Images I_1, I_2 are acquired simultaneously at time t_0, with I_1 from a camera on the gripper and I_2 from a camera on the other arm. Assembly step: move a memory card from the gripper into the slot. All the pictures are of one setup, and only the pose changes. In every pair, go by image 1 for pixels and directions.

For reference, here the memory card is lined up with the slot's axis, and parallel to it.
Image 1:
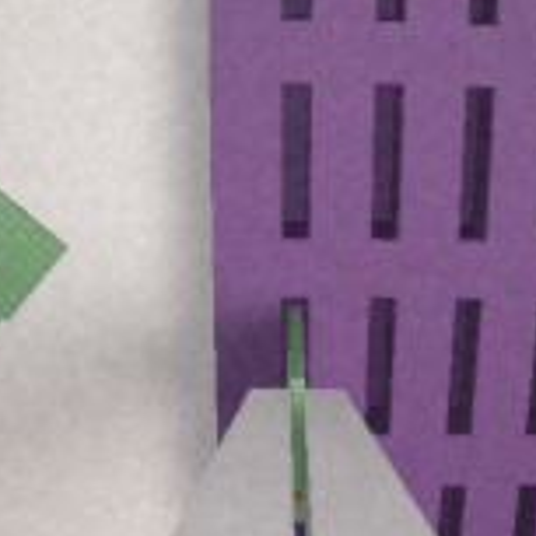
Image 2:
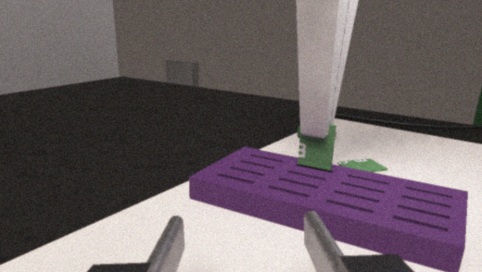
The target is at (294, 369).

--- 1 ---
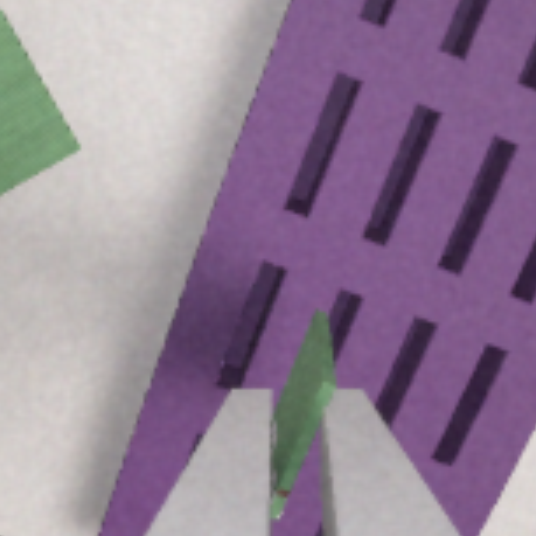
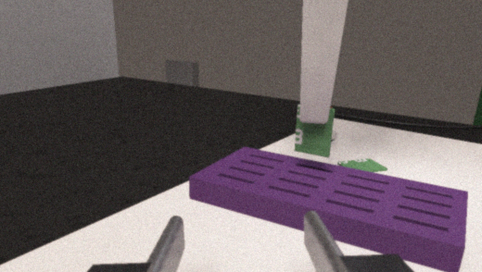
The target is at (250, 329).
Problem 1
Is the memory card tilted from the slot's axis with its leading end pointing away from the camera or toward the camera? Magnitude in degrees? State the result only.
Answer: 0°
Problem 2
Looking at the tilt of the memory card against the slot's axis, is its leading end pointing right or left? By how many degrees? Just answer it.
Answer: 0°
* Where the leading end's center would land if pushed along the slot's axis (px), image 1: (295, 344)
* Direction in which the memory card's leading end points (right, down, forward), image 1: [0.00, -0.43, 0.90]
